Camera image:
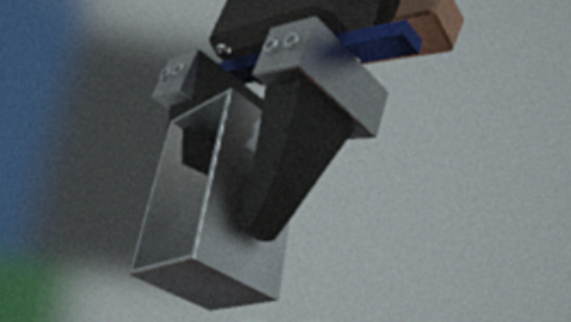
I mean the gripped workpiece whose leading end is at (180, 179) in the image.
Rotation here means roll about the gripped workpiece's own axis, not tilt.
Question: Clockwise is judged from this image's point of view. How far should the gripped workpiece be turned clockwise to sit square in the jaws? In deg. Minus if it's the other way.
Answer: +16
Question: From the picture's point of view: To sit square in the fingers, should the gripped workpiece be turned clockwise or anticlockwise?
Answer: clockwise
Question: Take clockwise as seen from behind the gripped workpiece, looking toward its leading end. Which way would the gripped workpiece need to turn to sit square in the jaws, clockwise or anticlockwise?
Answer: anticlockwise
